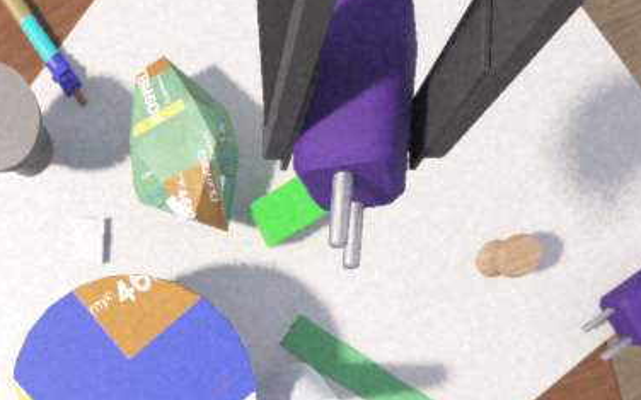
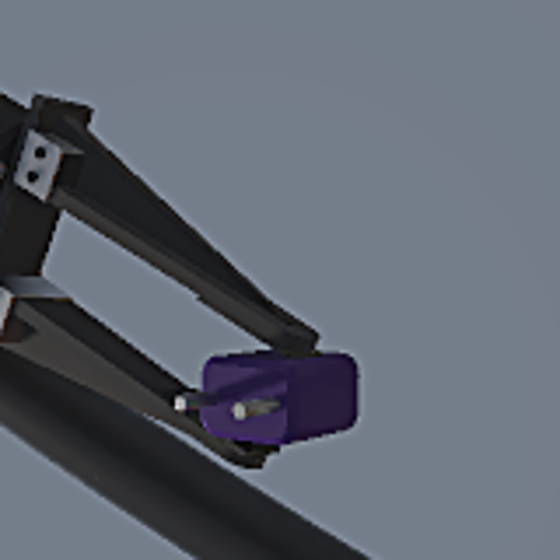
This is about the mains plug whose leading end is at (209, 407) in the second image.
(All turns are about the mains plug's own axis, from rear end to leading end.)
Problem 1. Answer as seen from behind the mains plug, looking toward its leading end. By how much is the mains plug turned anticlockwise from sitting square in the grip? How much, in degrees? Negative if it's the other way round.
-23
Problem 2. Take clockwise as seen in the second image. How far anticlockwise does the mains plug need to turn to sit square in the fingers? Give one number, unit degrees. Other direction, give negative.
-23
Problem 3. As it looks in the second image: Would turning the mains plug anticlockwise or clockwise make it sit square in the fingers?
clockwise
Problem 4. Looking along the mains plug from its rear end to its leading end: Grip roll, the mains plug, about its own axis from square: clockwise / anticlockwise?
clockwise
